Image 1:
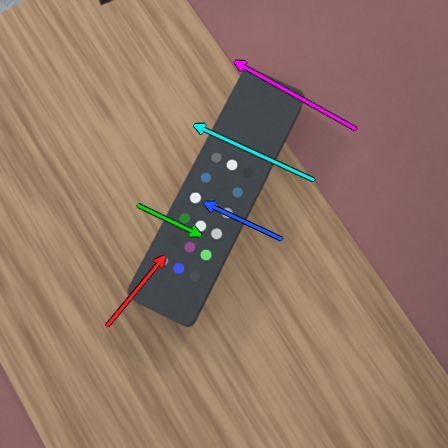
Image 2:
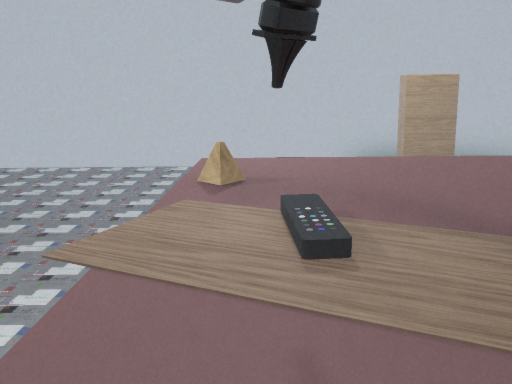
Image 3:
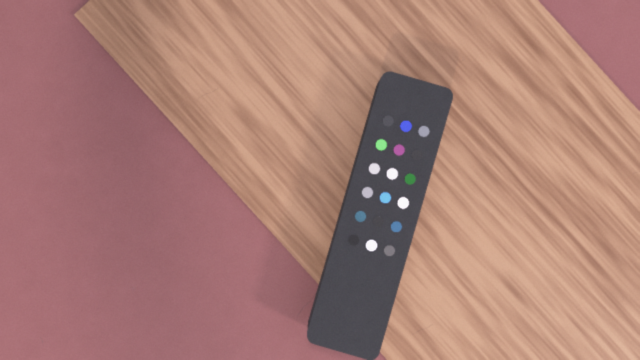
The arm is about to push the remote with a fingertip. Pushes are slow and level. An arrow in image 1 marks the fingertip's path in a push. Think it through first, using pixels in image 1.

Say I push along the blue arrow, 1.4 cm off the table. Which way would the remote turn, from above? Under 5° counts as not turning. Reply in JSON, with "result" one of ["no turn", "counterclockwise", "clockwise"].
Center of mass: (219, 194)
Path: (280, 238) to (205, 203)
Looking along the push, its line passes 1.1 cm left of the center of mass.
Pushing on the left turns it clockwise.
Answer: {"result": "clockwise"}
